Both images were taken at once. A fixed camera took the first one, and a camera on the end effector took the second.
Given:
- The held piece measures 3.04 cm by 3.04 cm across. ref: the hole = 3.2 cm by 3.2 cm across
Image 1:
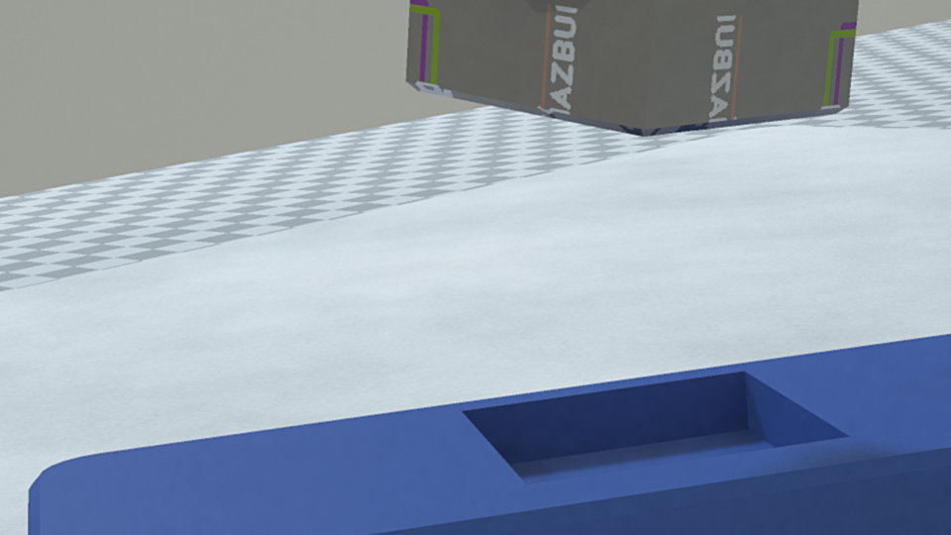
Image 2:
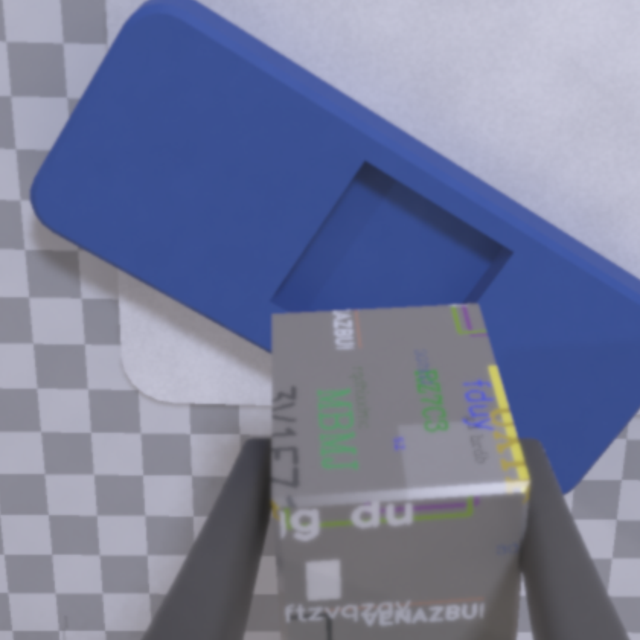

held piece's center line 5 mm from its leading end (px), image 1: (630, 51)
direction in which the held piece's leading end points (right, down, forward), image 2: [-0.11, -0.48, 0.87]

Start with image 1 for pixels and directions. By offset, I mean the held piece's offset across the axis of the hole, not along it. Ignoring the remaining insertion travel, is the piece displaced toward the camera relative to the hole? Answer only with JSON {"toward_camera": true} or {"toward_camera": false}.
{"toward_camera": true}

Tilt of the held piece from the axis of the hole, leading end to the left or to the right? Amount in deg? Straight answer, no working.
9 degrees left

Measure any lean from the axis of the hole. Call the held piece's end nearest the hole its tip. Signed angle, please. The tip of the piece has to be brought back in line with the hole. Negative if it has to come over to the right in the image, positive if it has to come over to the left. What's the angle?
-9°
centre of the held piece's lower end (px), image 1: (627, 102)

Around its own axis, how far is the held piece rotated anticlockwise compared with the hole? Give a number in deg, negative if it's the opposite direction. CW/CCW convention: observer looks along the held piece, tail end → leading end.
34
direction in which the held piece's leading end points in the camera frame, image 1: [-0.06, 0.97, 0.22]
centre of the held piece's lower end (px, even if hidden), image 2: (375, 388)
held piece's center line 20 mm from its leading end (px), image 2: (387, 477)
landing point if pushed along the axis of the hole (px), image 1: (654, 434)

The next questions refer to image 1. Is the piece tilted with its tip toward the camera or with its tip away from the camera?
It's tilted 2° with its tip away from the camera.

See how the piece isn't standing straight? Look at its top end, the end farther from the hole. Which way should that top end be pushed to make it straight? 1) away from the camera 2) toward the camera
1
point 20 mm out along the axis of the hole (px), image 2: (394, 326)
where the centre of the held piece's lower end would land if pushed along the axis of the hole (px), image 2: (374, 297)
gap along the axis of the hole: 33.2 mm
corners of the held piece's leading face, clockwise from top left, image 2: (278, 315), (471, 305), (464, 454), (286, 465)
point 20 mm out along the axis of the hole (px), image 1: (628, 229)
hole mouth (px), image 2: (391, 276)
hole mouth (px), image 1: (644, 423)

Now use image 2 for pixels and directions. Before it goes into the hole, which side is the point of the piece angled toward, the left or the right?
It's angled toward the left.

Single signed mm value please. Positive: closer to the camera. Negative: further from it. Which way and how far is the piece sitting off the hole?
-3.9

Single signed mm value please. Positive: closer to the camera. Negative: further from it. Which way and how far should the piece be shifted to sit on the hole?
3.9
